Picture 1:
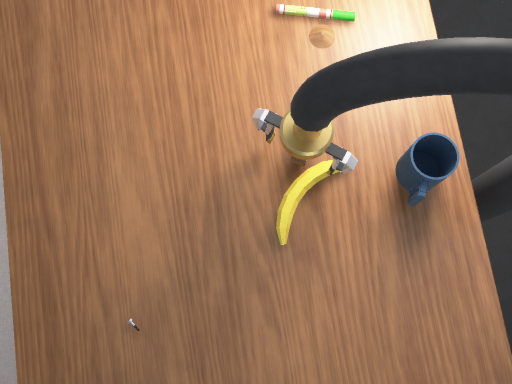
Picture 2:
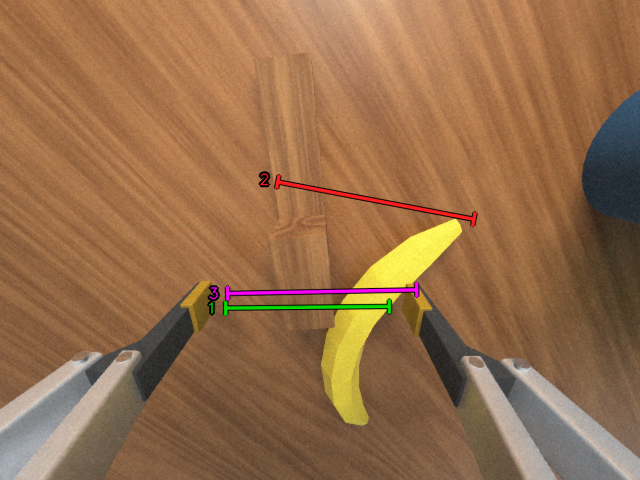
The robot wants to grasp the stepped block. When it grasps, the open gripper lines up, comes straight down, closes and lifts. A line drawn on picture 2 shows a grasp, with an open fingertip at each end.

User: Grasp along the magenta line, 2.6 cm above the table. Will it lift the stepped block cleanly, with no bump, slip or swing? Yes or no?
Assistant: Yes
